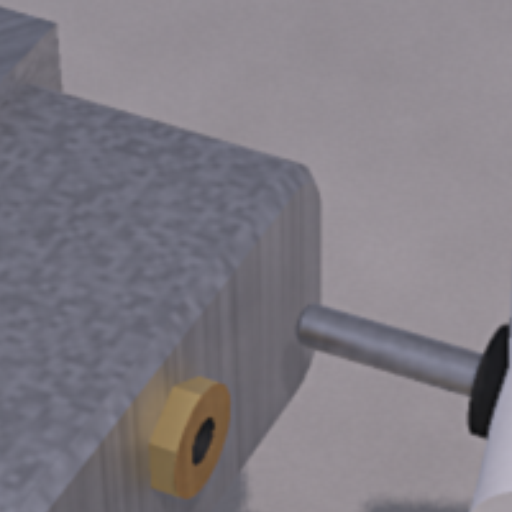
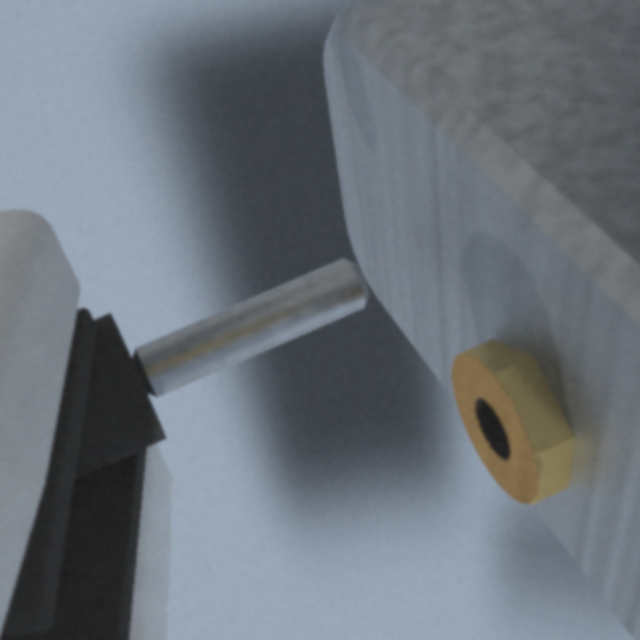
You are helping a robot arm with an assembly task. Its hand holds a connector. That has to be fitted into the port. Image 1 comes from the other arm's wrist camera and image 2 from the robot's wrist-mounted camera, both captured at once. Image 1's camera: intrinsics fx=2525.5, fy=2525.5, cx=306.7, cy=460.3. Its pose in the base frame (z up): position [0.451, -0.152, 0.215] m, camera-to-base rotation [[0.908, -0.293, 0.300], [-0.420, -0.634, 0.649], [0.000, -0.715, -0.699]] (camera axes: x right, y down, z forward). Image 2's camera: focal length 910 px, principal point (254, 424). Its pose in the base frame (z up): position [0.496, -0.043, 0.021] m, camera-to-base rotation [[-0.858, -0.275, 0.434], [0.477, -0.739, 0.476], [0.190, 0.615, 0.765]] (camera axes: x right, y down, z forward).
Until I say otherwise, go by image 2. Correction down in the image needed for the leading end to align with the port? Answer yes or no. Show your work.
Leading end at (360, 280), port at (492, 428)
Gap along the axis ≈ 1.1 mm
Pushed straight in, it lands at (373, 274)
Its miss has a component of 187.4 px up in the image
Scale that way ≈ 14.49 px/mm
Offset = 187.4 / 14.49 = 12.9 mm
Final answer: Yes
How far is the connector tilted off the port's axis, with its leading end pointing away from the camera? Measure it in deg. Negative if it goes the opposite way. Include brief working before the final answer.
If it were straight, the connector would be seen about 75° from end-on
It's seen about 76° from end-on
Its tail end leans 76 - 75 = 1° farther from the camera, so its leading end points closer to the camera
Final answer: -1
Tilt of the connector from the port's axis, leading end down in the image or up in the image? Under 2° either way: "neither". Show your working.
Leading end at (360, 280)
20 mm back along its center line: (113, 386)
If it were straight, that would be at (112, 384)
The difference has a component of 1.9 px down in the image
At about 13.68 px/mm, that's 1.9 / 13.68 = 0.1 mm
Its tail end leans asin(0.1 / 20) = 0° that way
Final answer: neither
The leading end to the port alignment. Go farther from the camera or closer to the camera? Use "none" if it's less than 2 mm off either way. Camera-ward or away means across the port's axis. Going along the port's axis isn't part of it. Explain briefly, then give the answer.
Image 2: leading end at (360, 280), port at (492, 428)
Image 1: leading end at (302, 322), port at (202, 441)
Let g be the gap along the axis, d the offset away from image 2's camera, and s the offset downward in image 2
s ≈ -12.9 mm
In image 2 it looks 4.1 mm out along the axis: 0.95 g + 0.32 d + 0.04 s = 4.1
In image 1 it looks -12.8 mm across the axis (down is positive): -0.99 d + 0.13 s = -12.8
Solving: g = 1.1 mm, d = 11.2 mm
Final answer: Closer
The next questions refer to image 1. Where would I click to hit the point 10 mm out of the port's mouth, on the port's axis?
(309, 477)
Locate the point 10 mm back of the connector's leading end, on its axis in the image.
(405, 353)
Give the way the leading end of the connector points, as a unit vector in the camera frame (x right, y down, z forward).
[-0.90, -0.29, 0.32]
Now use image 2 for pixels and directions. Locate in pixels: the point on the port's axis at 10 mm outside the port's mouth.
(349, 492)
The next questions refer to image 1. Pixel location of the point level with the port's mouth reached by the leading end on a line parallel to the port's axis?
(291, 319)
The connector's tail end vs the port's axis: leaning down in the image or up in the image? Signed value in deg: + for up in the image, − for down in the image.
1
